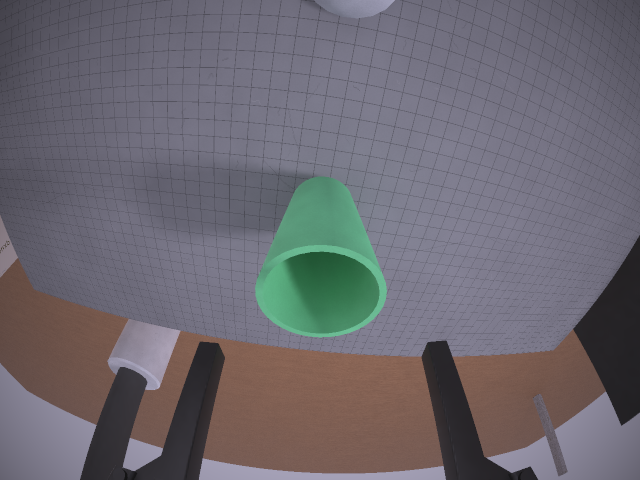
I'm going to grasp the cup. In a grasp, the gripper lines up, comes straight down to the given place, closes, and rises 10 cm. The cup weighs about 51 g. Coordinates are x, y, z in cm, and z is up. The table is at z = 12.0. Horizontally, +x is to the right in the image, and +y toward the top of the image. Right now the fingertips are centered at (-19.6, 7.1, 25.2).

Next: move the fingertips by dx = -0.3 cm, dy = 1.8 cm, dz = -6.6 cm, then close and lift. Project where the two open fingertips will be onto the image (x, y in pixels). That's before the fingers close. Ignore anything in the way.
(243, 219) and (394, 217)

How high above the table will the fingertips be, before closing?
6.6 cm

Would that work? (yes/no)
no

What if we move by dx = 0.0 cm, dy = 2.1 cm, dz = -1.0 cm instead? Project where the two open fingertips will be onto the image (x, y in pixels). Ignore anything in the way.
(215, 293) and (431, 292)

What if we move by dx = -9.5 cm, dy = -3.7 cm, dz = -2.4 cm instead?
(105, 333) and (213, 348)

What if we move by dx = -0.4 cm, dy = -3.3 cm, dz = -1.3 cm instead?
(234, 366) and (392, 367)

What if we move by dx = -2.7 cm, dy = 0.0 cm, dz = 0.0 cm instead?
(159, 342) and (351, 352)

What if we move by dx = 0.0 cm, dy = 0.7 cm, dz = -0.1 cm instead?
(218, 337) and (428, 336)

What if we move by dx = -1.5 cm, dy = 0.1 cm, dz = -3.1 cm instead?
(206, 291) and (375, 292)

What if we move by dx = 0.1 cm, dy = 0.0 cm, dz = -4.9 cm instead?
(246, 268) and (402, 266)

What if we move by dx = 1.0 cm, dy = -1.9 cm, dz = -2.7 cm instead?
(264, 328) and (422, 325)
